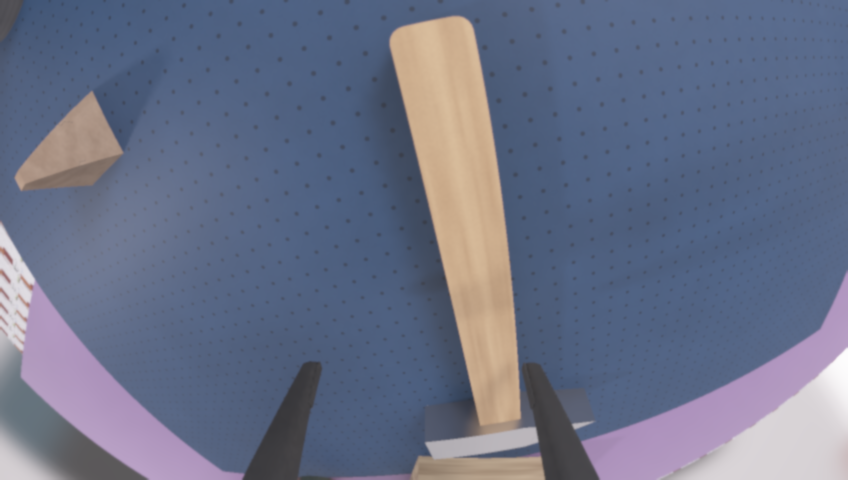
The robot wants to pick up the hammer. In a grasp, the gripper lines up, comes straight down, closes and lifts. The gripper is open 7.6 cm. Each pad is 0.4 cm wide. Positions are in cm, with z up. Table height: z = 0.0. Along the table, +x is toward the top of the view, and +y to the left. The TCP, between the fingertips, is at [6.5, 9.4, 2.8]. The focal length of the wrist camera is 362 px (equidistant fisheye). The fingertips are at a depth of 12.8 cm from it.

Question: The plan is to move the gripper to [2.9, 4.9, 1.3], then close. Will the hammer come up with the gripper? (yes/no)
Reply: yes

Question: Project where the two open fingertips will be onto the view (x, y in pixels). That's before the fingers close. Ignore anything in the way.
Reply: [437, 389] and [587, 379]

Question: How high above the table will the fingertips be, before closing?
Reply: 1.3 cm

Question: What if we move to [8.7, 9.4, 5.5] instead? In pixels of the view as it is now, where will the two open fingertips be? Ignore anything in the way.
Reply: [288, 389] and [553, 390]
